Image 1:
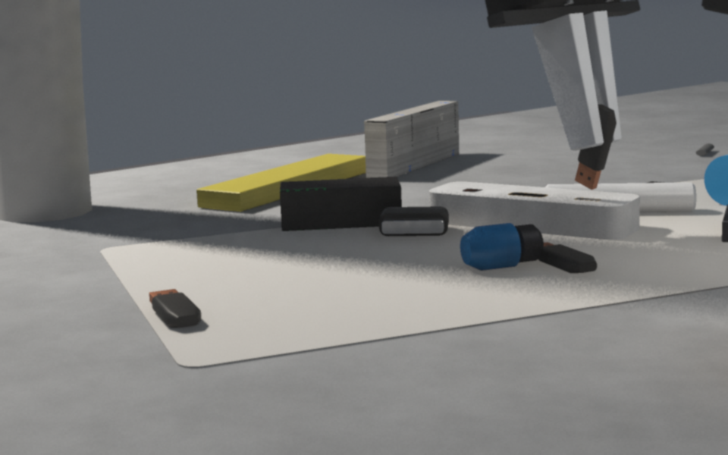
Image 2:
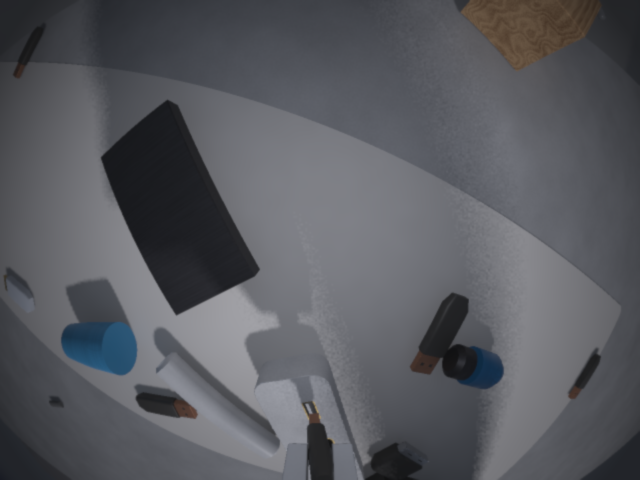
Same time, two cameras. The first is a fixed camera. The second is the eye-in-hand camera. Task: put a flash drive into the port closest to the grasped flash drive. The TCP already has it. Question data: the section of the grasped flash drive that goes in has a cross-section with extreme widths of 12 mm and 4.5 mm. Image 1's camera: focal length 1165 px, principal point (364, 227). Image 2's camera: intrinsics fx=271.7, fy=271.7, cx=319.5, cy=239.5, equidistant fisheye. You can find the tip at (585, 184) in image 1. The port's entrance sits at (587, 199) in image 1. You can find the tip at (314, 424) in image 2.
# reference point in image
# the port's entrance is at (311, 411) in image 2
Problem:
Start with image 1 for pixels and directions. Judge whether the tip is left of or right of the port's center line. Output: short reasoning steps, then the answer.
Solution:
Tip at (585, 184), port at (587, 199)
Gap along the axis ≈ 8.2 mm
Pushed straight in, it lands at (585, 199)
Its miss has a component of 2.2 px left
Scale that way ≈ 1.9 px/mm
Offset = 2.2 / 1.9 = 1.2 mm
Answer: Left

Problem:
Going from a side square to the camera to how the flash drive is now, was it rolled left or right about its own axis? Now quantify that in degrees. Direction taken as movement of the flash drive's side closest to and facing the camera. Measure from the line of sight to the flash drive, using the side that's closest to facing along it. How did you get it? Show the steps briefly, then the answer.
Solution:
Across its tip, its midline runs from (576, 179) to (594, 189)
Square to the camera, that would run from (574, 181) to (596, 187)
So it's rolled about 32° left
Answer: 32° left

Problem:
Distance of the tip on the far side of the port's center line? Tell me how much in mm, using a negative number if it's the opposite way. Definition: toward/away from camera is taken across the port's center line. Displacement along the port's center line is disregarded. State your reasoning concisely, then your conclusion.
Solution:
Image 1: tip at (585, 184), port at (587, 199)
Image 2: tip at (314, 424), port at (311, 411)
Let g be the gap along the axis, d the offset away from image 1's camera, and s the offset to the right in image 1
s ≈ -1.2 mm
In image 1 it looks 7.9 mm out along the axis: 0.98 g + 0.2 d = 7.9
In image 2 it looks 1.4 mm across the axis (right is positive): -0.78 d - 0.63 s = 1.4
Solving: g = 8.2 mm, d = -0.8 mm
Answer: -0.8

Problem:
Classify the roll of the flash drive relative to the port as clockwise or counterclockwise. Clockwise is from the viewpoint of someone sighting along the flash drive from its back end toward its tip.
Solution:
Clockwise

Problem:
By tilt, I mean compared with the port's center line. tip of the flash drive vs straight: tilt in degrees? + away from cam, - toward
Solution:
+17°

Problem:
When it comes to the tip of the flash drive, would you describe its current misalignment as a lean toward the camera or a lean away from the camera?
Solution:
Away

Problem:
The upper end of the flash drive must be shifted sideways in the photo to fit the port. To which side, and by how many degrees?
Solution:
Left, 13°

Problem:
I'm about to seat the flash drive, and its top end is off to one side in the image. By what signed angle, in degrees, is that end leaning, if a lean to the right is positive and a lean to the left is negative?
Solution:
13°
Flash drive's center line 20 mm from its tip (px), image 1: (594, 151)
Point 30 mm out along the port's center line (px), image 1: (587, 143)
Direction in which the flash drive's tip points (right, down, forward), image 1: [-0.13, 0.85, 0.51]
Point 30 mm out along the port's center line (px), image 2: (309, 460)
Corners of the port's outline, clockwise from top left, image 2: (302, 403), (313, 401), (319, 418), (309, 420)
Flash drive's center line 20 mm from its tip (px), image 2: (317, 446)
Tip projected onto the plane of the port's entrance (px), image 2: (314, 411)
